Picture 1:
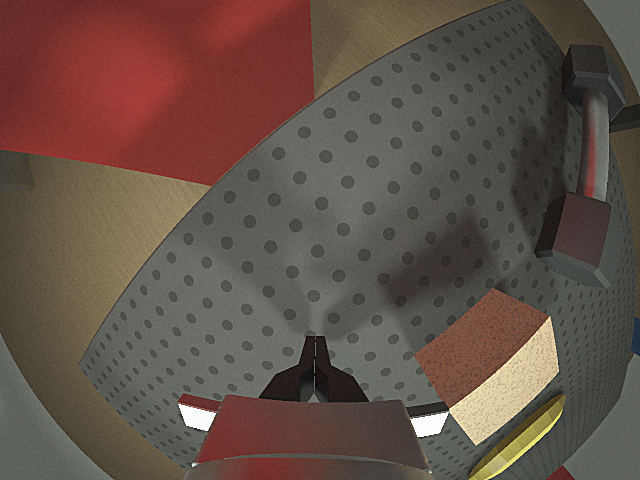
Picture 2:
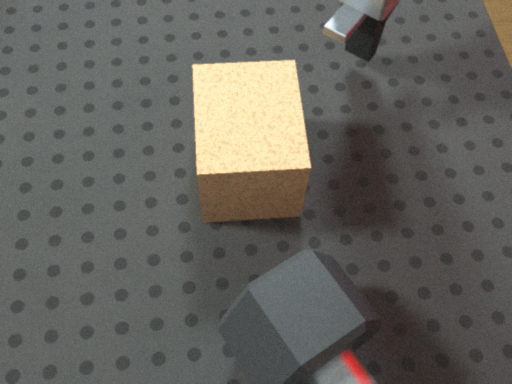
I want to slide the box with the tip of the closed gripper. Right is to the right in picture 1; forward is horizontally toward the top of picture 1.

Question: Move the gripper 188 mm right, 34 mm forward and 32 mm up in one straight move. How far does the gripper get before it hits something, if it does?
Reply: About 79 mm

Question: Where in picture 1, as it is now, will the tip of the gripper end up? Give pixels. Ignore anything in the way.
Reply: [608, 277]

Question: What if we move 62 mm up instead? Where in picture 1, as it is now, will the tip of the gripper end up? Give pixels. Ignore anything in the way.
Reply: [312, 451]
